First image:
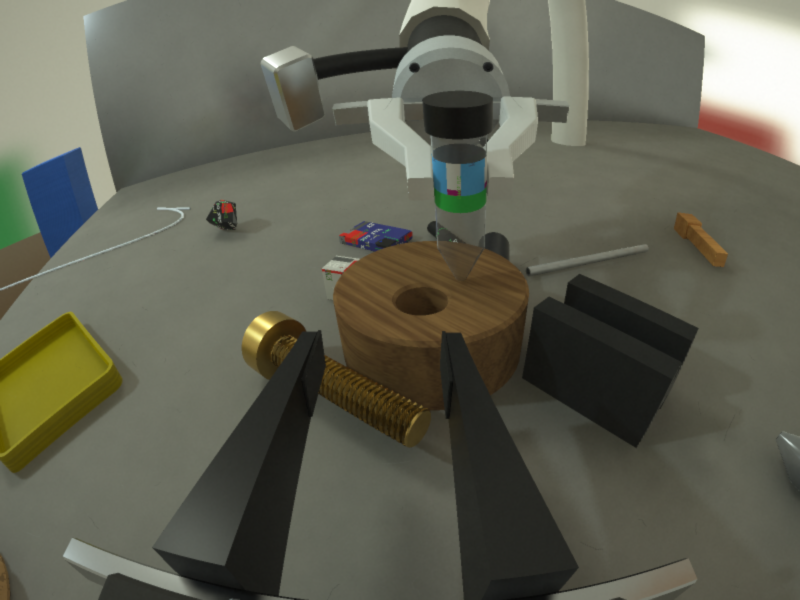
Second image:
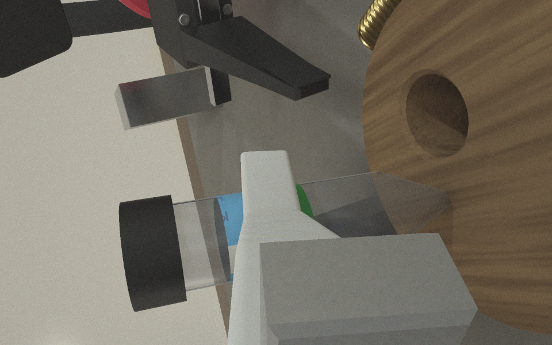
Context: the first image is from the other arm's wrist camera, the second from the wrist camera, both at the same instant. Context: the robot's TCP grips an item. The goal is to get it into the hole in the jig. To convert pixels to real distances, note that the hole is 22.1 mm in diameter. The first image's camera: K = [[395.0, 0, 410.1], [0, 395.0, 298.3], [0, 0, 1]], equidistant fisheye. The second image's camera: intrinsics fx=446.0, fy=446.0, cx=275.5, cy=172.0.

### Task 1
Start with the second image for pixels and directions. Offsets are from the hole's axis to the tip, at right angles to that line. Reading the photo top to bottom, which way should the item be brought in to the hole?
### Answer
Toward the top
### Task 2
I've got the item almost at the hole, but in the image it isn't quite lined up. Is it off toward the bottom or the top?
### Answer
bottom
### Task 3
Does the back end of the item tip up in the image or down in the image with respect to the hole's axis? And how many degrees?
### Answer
Up, 8°
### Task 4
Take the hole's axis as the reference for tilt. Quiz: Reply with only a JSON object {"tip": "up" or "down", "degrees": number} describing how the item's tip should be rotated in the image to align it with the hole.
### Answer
{"tip": "up", "degrees": 8}
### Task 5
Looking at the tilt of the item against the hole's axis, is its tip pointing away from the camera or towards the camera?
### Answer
Towards
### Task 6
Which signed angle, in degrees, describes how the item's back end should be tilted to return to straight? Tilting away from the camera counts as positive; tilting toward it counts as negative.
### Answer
-6°
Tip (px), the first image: (461, 277)
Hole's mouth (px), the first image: (421, 298)
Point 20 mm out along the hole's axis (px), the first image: (420, 255)
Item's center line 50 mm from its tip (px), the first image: (459, 174)
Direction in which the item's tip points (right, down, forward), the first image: [0.08, 0.73, 0.68]
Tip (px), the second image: (442, 199)
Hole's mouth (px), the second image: (430, 117)
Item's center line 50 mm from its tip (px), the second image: (257, 232)
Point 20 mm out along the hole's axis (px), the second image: (366, 135)
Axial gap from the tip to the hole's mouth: 2.1 mm
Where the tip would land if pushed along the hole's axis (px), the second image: (448, 196)
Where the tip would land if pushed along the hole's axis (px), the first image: (461, 281)
